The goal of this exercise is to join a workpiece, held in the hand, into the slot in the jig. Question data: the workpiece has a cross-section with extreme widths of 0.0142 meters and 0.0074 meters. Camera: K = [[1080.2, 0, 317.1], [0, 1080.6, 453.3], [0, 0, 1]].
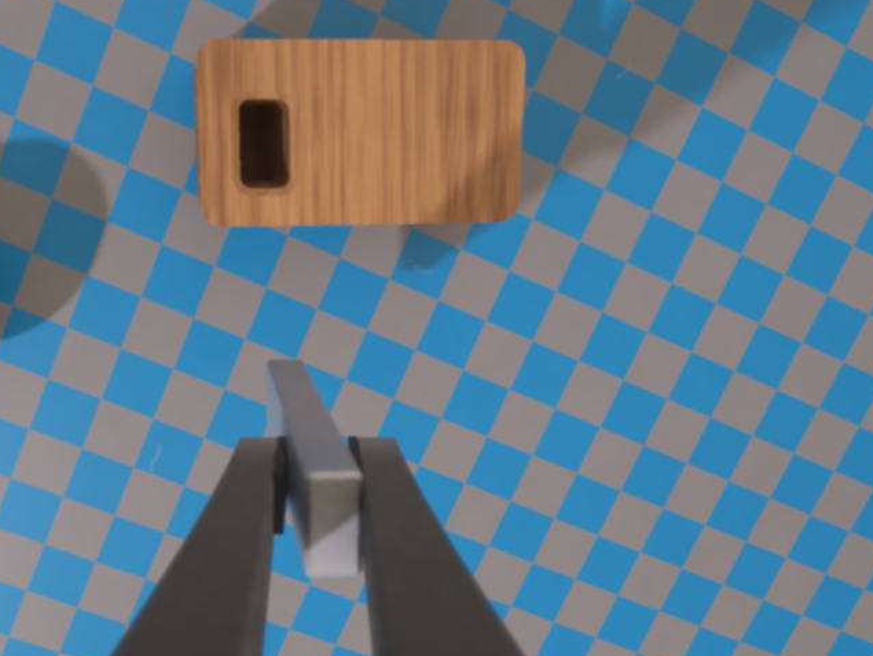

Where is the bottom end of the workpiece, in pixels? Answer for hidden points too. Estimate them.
x=284, y=394
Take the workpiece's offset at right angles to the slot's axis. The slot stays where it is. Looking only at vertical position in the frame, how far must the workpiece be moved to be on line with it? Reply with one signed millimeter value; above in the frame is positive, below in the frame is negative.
+47.5 mm
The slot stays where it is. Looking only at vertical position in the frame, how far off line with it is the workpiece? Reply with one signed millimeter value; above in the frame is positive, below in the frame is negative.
-47.5 mm
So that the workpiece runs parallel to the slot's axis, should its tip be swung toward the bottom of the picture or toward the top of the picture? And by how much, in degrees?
1 degree up
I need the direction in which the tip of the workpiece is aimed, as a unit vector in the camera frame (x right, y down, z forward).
[-0.11, -0.26, 0.96]
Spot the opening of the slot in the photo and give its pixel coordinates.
x=265, y=144
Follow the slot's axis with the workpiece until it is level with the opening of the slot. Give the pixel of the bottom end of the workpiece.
x=280, y=383
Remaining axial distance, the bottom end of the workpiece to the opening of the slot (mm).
Hard to tell when looking along the axis: probably 0 to 22 mm. A look from the side would settle it.
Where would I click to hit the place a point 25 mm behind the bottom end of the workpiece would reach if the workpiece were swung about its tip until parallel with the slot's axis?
x=297, y=426
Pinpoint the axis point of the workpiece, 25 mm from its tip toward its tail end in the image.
x=296, y=424
